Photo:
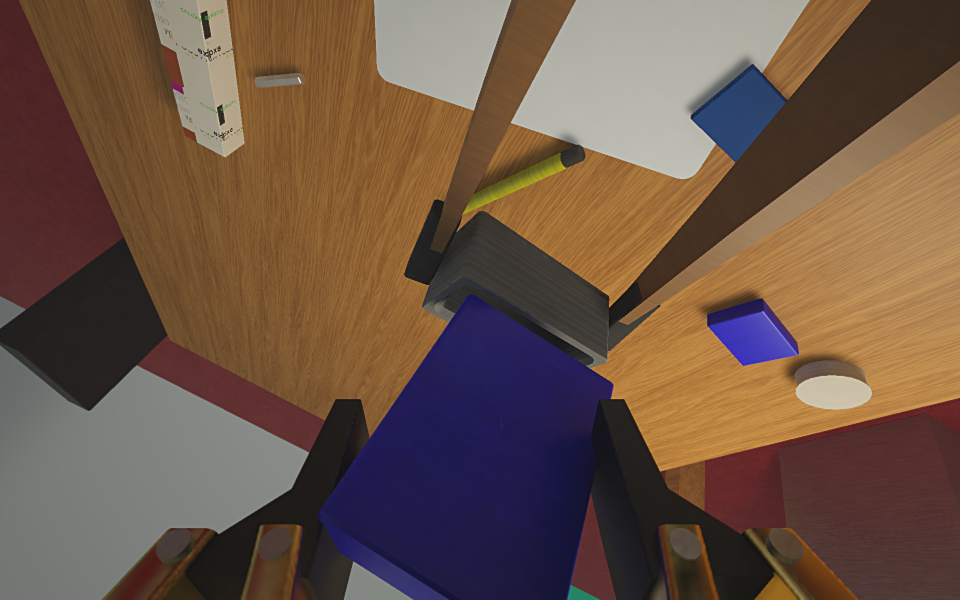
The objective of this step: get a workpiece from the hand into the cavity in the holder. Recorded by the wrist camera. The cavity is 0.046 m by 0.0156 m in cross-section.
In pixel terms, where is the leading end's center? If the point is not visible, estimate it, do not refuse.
(530, 351)

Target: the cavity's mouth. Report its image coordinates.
(516, 335)

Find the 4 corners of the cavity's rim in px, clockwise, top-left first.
(437, 309), (467, 287), (591, 360), (554, 373)

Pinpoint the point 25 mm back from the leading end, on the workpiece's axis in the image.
(498, 424)

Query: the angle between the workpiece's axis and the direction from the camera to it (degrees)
48

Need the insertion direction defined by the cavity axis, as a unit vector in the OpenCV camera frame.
[0.20, -0.80, 0.56]

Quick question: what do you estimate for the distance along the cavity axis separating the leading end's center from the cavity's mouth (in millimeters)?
7

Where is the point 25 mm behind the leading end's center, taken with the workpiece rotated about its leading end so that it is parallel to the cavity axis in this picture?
(517, 441)

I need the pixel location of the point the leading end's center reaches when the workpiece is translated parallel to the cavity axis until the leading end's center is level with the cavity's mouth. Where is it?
(533, 330)

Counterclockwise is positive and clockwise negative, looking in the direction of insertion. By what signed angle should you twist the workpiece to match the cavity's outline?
-16°

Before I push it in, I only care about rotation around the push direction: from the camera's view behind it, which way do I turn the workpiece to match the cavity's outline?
Clockwise

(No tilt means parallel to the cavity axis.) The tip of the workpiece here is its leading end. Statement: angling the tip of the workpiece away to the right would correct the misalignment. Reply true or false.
false

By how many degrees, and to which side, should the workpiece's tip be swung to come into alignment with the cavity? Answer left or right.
12 degrees, left

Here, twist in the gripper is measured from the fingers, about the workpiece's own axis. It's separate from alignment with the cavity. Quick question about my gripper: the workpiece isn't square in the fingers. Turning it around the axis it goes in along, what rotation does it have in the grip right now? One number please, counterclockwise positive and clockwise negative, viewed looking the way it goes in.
-24°

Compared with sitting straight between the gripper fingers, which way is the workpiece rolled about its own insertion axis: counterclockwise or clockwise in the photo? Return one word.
clockwise

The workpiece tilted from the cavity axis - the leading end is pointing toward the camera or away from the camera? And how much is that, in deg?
14 degrees away

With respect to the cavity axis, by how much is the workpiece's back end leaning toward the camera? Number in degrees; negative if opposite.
14

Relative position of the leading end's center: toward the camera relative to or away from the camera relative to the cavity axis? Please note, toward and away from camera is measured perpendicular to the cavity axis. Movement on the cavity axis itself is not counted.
Toward

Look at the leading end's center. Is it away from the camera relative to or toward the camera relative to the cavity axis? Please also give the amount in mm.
5 mm toward
